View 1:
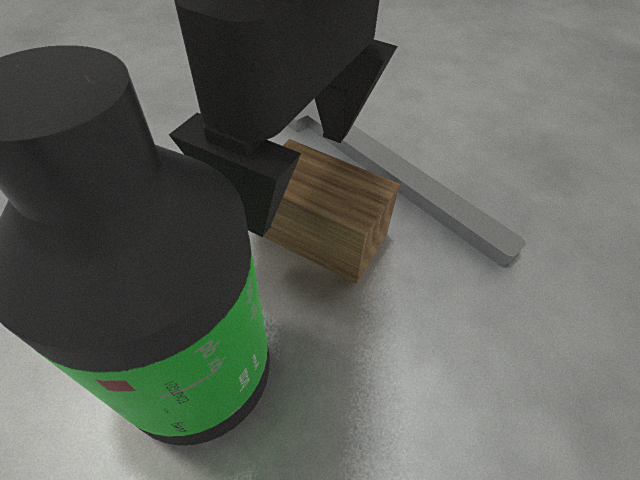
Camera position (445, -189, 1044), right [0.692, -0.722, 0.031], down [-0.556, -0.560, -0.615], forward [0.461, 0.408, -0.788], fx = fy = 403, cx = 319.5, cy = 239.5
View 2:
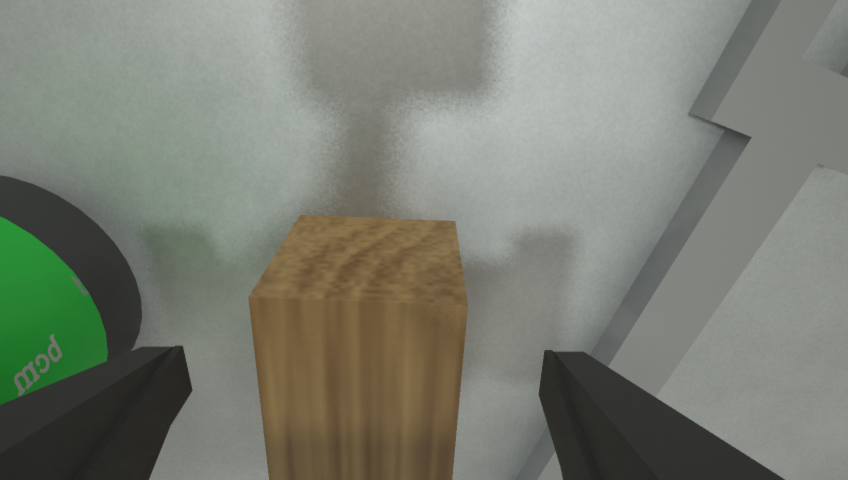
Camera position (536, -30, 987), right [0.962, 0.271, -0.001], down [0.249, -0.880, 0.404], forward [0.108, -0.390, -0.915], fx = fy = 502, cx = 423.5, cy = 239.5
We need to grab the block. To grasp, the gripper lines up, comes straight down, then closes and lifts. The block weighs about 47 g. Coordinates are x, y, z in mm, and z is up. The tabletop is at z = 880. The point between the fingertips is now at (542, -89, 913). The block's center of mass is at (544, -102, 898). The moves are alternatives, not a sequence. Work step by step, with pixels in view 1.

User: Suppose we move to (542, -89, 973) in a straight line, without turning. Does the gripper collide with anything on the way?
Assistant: Path of the gripper's tip: (299, 177) to (298, 52)
Height above the table: 33 mm to 93 mm
Nothing is in the way.
Answer: No

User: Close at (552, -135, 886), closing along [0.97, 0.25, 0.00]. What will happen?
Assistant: Open fingertips: (352, 304) and (406, 211)
Their height above the table: 6 mm
Way in: clear.
The fingers overlap it by 30 mm from their tips.
Width at the pads: 34 mm
Once gripped, the pads press on it head-on.
Weight: about 47 g
Center of mass: (322, 209), 30 mm horizontally from the middle of where it's gripped
The pads can hold that.
Answer: It's held firmly, and lifts cleanly.

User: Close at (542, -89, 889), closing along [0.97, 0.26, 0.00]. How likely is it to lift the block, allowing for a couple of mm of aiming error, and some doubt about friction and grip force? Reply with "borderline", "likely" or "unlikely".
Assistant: Open fingertips: (265, 255) and (329, 175)
Their height above the table: 9 mm
Way in: clear.
The fingers overlap it by 28 mm from their tips.
Width at the pads: 34 mm
Once gripped, the pads press on it head-on.
Weight: about 47 g
Center of mass: (322, 209), 13 mm horizontally from the middle of where it's gripped
The pads can hold that.
Answer: likely

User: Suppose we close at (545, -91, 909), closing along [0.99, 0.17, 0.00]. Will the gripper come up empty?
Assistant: Open fingertips: (265, 224) and (343, 147)
Their height above the table: 29 mm
Way in: clear.
The fingers overlap it by 8 mm from their tips.
Width at the pads: 34 mm
Once gripped, the pads press on it head-on.
Weight: about 47 g
Center of mass: (322, 209), 10 mm horizontally from the middle of where it's gripped
The pads can hold that.
Answer: No

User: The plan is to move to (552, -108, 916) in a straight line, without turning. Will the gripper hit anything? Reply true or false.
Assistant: Path of the gripper's tip: (299, 177) to (345, 180)
Height above the table: 33 mm to 36 mm
Nothing is in the way.
Answer: false
